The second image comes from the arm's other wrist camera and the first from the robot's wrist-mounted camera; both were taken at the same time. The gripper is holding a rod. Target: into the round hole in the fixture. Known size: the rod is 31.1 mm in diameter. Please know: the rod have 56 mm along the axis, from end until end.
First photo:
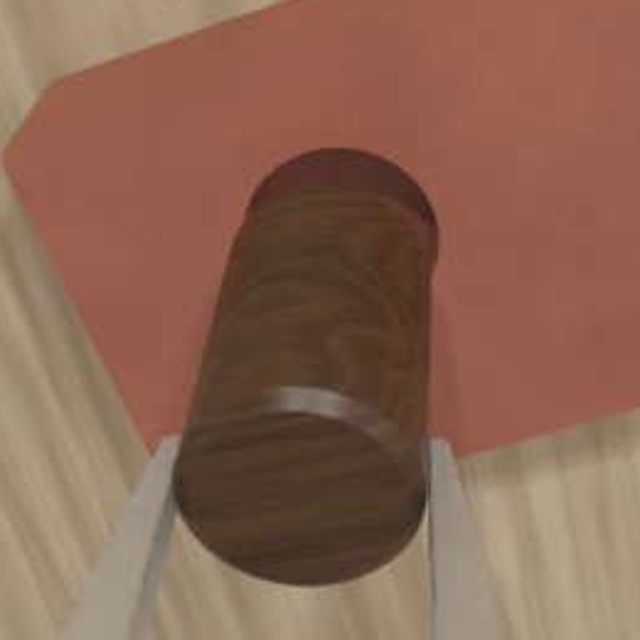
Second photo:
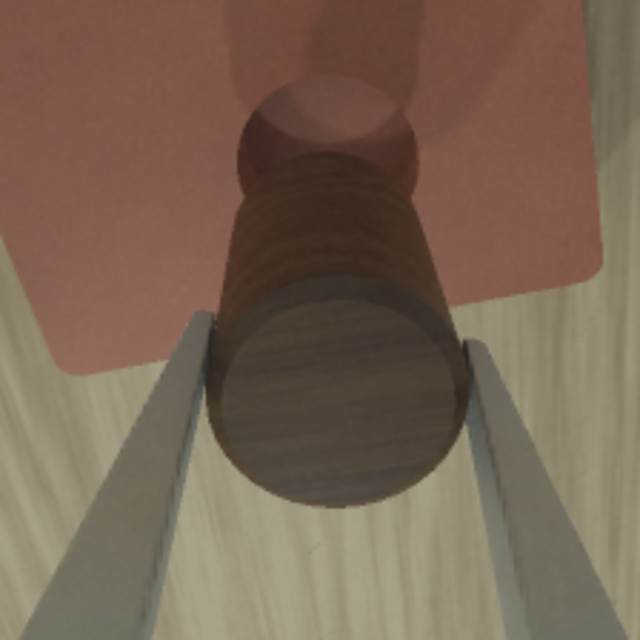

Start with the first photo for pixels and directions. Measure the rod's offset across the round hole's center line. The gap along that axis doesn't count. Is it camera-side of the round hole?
Yes.
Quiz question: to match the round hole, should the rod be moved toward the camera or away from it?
Away from it
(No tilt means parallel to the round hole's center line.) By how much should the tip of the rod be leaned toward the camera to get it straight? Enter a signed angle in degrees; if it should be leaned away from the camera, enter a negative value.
-4.8°
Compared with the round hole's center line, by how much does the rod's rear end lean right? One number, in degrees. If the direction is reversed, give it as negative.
-0.9
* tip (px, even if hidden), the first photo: [330, 272]
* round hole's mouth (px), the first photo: [340, 243]
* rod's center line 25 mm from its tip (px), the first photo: [318, 362]
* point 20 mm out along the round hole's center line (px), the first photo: [335, 295]
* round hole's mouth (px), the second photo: [328, 166]
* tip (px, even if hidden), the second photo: [326, 241]
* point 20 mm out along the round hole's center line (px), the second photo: [326, 209]
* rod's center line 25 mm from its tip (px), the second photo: [331, 301]
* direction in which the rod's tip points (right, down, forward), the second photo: [-0.03, -0.45, 0.89]
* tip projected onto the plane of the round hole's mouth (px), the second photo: [327, 191]
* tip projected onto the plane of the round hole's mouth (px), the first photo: [337, 216]
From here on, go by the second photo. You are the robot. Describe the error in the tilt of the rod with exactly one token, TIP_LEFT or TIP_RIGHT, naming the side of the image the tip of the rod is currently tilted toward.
TIP_LEFT
